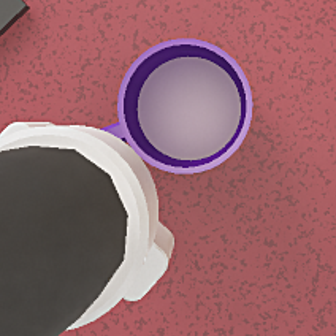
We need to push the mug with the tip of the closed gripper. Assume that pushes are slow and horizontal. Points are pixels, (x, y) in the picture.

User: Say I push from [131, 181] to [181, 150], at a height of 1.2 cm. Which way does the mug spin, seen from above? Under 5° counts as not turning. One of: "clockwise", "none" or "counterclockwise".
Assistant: counterclockwise
